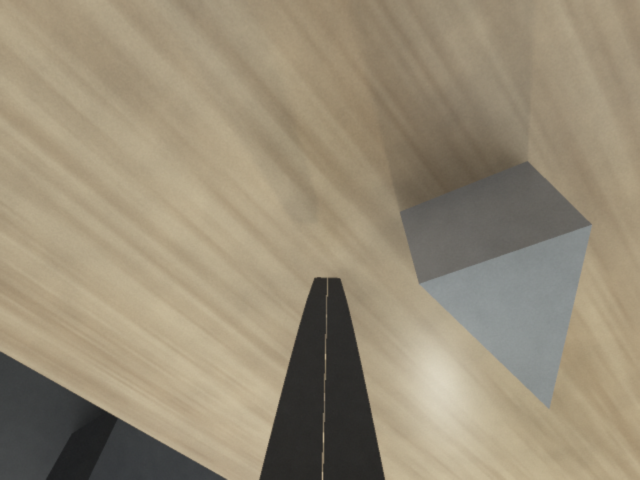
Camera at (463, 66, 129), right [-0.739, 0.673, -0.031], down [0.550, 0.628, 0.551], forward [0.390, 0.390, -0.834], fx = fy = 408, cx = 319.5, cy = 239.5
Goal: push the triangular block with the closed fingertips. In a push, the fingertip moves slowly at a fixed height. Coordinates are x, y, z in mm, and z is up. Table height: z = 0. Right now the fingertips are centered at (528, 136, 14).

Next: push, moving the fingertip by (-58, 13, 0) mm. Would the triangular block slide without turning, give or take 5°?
No.

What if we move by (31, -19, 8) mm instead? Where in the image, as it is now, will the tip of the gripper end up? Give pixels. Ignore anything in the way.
(227, 310)

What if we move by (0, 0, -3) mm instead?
(327, 279)

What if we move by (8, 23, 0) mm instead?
(349, 328)
